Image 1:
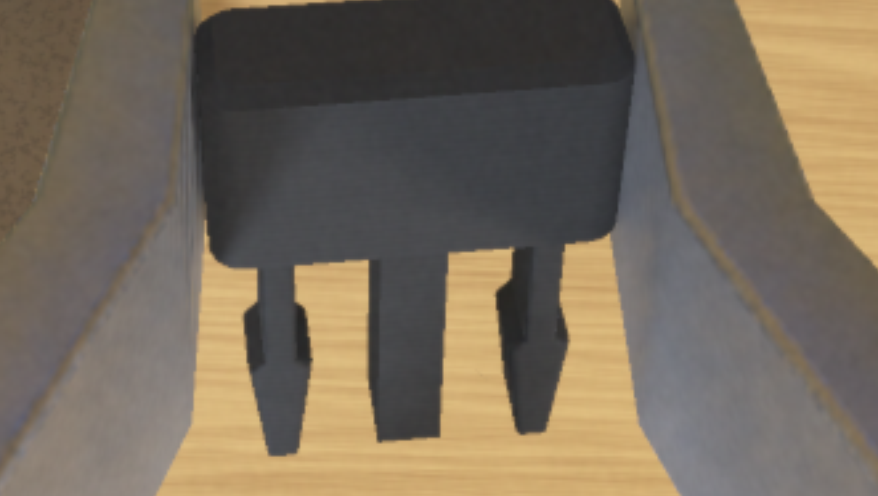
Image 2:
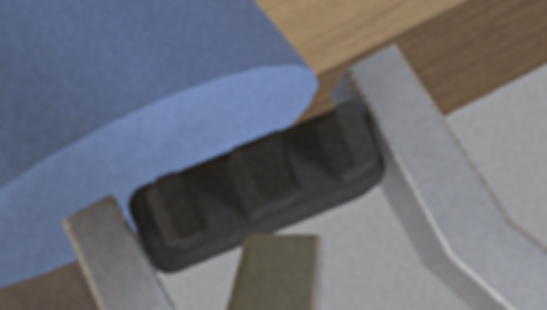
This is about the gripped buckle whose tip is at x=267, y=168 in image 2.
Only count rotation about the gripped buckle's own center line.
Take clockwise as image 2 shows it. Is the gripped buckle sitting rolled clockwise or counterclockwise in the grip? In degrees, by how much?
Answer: clockwise, 6°
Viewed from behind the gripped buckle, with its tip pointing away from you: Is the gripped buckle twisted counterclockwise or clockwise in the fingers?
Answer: counterclockwise
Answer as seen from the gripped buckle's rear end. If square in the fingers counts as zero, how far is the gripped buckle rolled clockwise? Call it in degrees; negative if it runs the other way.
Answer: -6
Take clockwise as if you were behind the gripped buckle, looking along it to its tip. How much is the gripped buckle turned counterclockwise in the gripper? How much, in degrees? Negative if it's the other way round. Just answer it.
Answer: 6
